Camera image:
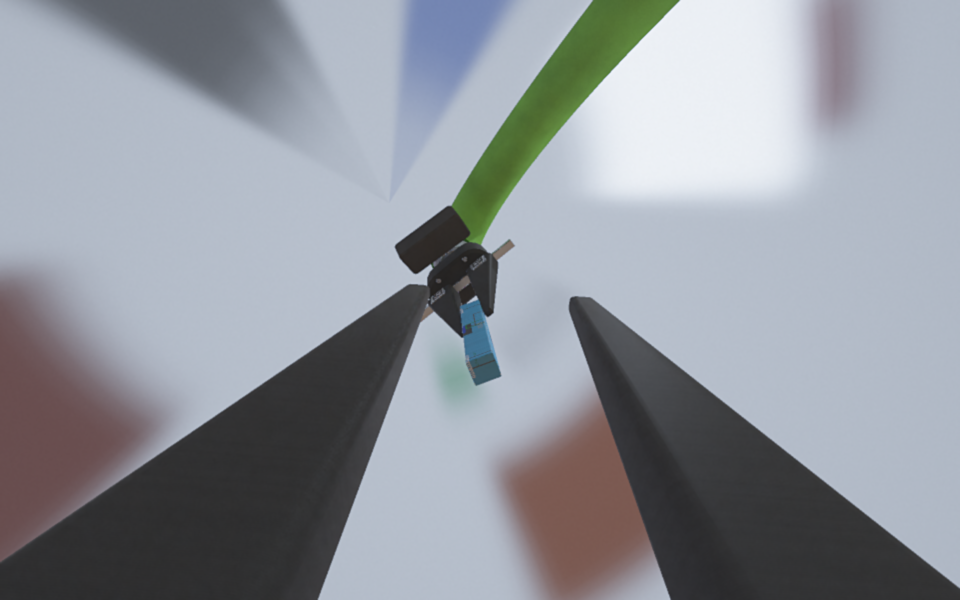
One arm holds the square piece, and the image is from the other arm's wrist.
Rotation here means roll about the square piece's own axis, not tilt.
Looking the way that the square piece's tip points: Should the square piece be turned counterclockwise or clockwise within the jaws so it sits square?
Clockwise

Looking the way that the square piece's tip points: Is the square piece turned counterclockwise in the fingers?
Yes

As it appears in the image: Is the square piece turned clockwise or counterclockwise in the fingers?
Clockwise
